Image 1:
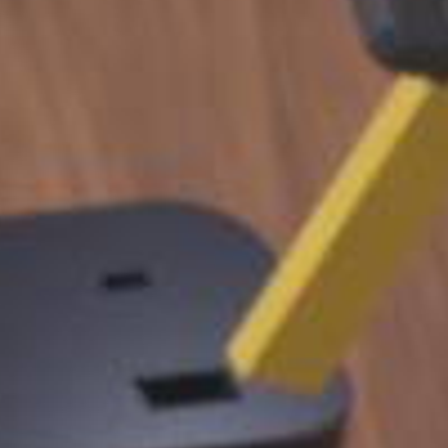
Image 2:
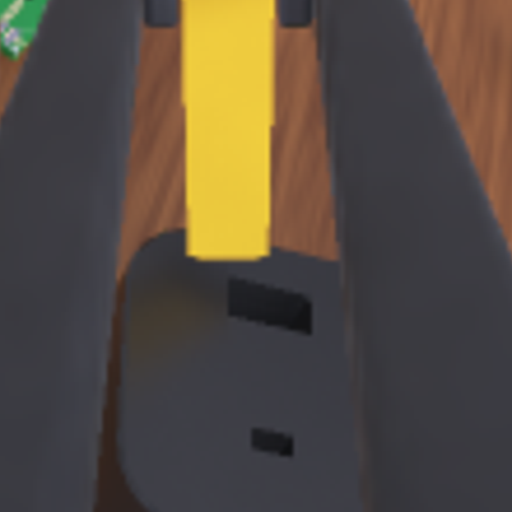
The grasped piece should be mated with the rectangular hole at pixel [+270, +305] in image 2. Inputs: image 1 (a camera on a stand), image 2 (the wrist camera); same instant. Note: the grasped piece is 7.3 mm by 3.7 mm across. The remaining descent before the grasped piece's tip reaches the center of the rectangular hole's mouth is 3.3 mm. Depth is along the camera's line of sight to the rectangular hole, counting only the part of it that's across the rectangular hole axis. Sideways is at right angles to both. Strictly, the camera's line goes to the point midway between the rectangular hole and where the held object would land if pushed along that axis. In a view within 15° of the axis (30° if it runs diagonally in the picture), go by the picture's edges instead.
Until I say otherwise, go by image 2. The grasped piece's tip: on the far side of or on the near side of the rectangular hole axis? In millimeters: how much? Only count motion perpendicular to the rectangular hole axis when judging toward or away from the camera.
0.7 mm to the far side

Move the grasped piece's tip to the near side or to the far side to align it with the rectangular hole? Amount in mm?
0.7 mm to the near side

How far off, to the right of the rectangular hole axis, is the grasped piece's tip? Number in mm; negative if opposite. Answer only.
-6.4

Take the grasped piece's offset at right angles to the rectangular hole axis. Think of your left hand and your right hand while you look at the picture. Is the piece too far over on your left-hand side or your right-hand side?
It's too far over on the left-hand side.

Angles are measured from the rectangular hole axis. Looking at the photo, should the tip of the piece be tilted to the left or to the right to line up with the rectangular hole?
To the left.

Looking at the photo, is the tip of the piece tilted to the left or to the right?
To the right.
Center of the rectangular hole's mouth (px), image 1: (188, 389)
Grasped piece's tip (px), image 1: (271, 375)
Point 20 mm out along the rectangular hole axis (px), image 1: (218, 195)
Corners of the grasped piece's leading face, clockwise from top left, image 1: (225, 353), (300, 369), (316, 397), (241, 381)
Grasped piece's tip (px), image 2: (228, 244)
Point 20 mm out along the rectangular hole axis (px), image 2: (358, 171)
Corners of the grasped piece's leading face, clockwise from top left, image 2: (189, 229), (267, 229), (267, 258), (188, 258)
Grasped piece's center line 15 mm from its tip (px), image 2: (228, 128)
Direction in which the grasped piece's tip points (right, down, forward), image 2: [0.00, 0.79, 0.61]
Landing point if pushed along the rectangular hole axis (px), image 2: (215, 264)
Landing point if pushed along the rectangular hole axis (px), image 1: (265, 406)

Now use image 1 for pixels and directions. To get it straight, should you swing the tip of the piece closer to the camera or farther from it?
farther
